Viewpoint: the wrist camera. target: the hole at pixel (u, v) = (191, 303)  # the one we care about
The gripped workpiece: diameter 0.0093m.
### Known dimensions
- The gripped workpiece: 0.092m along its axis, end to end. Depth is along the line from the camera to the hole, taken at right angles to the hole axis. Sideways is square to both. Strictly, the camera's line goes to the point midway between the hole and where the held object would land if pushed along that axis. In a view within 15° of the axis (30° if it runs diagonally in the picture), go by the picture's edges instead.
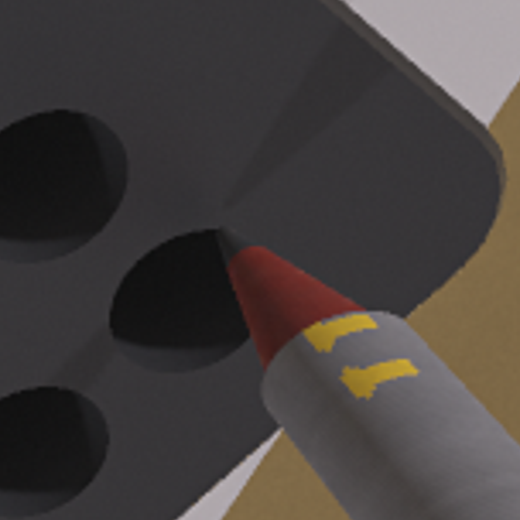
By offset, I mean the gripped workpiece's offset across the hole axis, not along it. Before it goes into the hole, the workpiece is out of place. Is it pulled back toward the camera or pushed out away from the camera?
Pulled back
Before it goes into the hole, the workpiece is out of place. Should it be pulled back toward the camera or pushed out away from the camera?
Pushed out
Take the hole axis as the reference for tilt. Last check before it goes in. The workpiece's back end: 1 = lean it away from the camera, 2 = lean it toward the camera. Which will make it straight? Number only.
2
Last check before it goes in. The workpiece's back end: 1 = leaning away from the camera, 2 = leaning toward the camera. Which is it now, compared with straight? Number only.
1
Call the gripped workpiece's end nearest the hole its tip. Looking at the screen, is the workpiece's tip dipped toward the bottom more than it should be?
No
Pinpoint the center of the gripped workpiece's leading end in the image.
(222, 231)
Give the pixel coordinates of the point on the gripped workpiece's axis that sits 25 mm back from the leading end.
(413, 459)
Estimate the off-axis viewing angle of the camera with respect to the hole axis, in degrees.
38°
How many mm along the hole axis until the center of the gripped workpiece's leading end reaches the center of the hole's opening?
1.4 mm
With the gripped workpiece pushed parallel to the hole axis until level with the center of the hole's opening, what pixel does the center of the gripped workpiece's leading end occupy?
(213, 223)
